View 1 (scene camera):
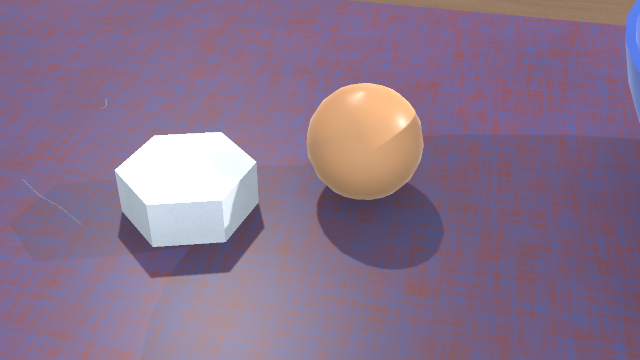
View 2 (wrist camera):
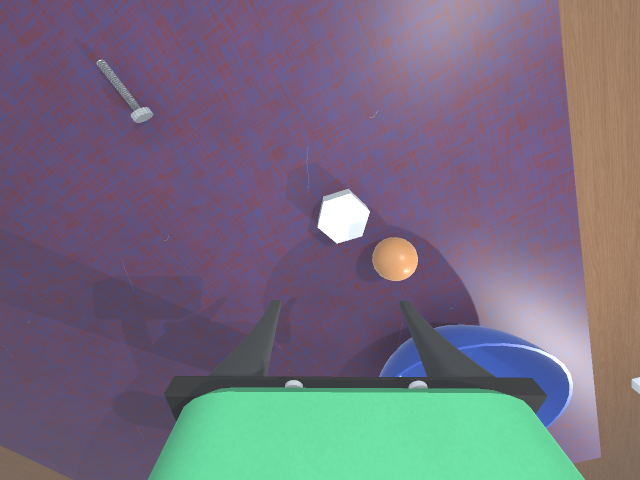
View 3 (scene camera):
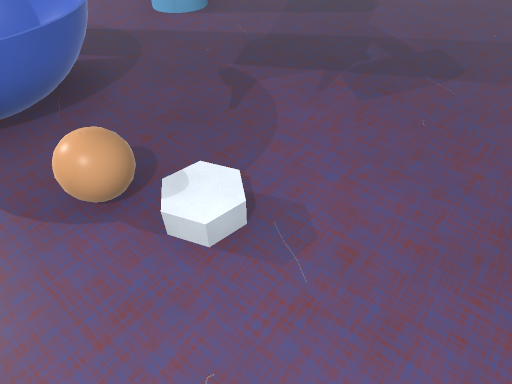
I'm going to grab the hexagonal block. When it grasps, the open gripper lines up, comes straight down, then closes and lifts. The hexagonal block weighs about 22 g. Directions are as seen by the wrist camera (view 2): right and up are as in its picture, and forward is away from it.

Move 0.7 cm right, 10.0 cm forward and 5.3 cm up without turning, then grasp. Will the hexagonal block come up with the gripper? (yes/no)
yes
